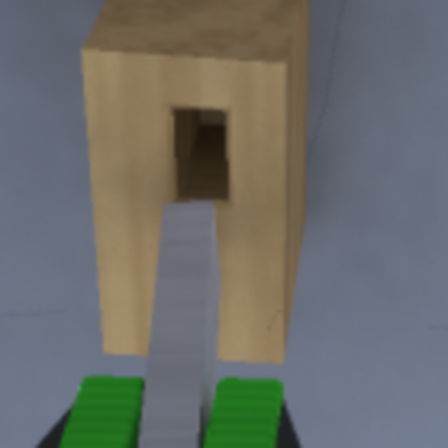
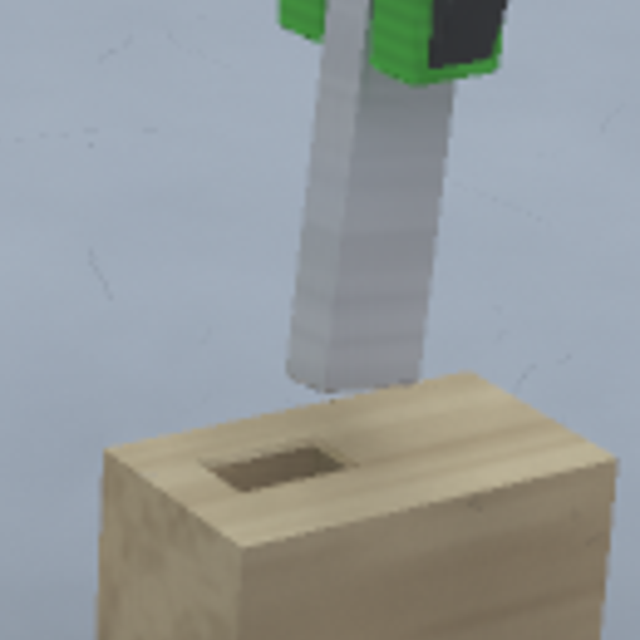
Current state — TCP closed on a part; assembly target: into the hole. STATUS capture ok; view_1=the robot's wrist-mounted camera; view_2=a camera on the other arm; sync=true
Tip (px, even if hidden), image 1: (193, 238)
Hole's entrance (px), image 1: (200, 157)
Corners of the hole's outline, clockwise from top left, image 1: (172, 109), (226, 112), (228, 203), (175, 200)
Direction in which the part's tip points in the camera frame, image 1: [-0.08, -0.68, 0.73]
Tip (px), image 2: (351, 383)
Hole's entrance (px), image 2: (279, 463)
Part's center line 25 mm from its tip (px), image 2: (383, 119)
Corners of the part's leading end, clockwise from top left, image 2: (293, 380), (379, 372), (409, 385), (323, 393)
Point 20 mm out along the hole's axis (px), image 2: (291, 261)
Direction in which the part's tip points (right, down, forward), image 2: [-0.12, 0.97, 0.21]
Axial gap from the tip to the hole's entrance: 6.7 mm
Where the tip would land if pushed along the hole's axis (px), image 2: (347, 449)
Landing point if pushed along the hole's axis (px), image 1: (200, 212)
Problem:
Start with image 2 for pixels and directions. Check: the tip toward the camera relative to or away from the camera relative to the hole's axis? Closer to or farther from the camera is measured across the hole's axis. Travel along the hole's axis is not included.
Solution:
Away
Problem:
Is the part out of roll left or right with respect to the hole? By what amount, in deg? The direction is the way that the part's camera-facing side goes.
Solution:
Right, 3 degrees
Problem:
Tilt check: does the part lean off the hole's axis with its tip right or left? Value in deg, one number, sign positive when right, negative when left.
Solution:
-3
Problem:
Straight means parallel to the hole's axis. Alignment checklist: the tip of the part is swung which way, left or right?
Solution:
left
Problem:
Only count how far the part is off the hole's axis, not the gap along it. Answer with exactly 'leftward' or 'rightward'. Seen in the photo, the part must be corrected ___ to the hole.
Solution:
leftward
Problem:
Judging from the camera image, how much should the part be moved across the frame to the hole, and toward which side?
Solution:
6.2 mm toward the left
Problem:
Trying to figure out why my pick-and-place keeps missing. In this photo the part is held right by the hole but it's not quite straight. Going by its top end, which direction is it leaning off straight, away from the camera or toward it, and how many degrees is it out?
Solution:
Away from the camera, 8°
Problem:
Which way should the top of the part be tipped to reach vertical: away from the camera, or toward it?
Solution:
toward
